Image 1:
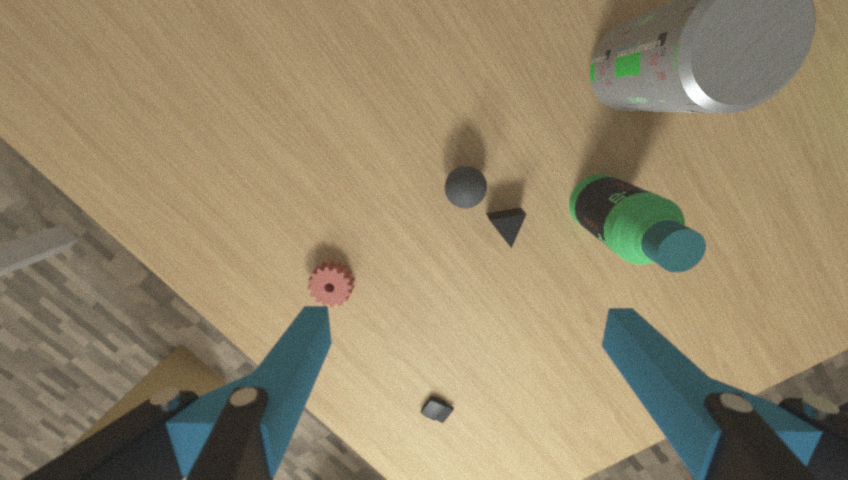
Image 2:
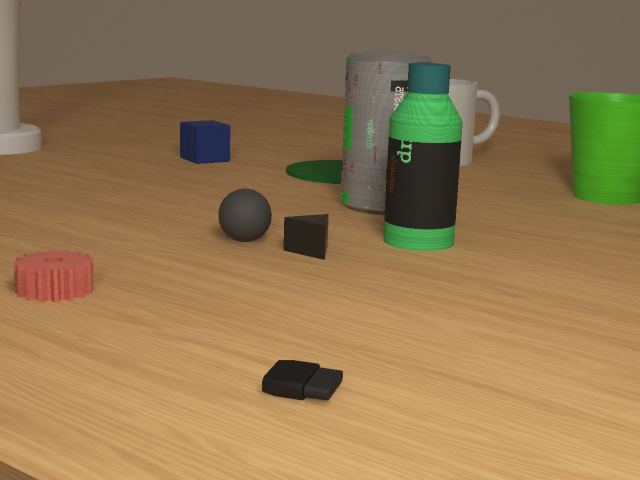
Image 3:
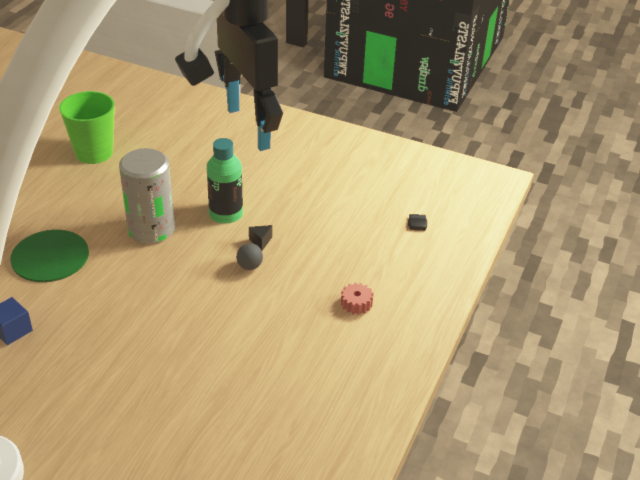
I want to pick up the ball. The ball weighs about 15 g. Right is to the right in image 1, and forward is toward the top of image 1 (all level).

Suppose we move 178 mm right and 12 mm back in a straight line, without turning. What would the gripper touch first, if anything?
Nothing
